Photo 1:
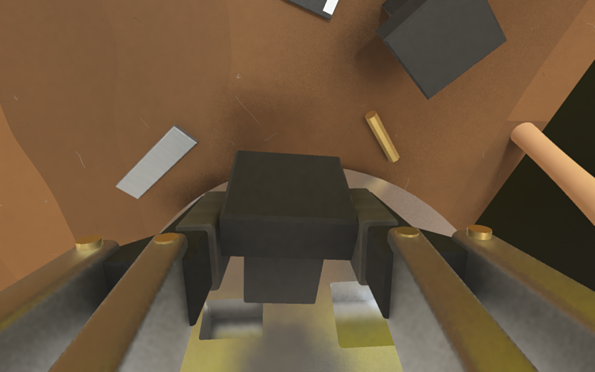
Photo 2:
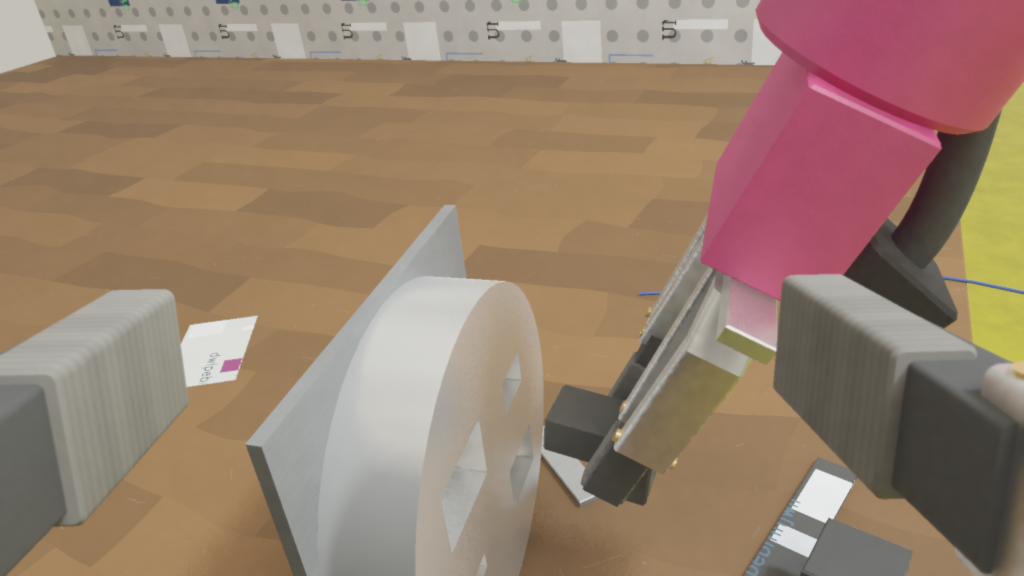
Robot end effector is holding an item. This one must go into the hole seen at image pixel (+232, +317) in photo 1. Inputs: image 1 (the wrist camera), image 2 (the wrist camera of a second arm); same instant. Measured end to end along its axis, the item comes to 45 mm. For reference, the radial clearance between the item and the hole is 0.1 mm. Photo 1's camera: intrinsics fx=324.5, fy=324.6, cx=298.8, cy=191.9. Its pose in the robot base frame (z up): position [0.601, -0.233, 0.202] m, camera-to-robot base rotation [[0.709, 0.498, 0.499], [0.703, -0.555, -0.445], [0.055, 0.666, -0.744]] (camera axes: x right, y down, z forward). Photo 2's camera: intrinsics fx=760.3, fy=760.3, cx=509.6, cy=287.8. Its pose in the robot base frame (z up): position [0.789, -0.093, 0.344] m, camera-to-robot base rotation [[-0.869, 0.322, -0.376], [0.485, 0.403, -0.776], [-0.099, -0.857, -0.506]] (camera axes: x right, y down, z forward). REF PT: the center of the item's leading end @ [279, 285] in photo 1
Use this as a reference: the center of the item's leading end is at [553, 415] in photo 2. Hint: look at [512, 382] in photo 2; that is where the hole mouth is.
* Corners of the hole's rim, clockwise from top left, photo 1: [205, 300], [263, 297], [262, 336], [198, 340]
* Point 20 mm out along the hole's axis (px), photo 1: [225, 291]
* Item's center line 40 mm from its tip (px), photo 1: [288, 195]
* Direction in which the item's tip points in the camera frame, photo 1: [-0.10, 0.82, 0.56]
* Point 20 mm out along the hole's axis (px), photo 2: [555, 387]
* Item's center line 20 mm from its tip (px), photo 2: [599, 428]
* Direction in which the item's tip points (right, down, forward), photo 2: [-0.93, -0.22, 0.31]
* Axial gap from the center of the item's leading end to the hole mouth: 23.8 mm
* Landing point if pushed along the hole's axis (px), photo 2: [498, 409]
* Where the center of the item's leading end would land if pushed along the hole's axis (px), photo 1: [281, 317]
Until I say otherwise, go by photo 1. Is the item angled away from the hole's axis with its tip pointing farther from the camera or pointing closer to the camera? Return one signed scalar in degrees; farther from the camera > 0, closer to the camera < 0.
-6
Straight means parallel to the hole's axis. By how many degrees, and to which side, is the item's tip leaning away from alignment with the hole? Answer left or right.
7 degrees, left
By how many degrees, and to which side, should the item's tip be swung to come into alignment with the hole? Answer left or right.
7 degrees, right
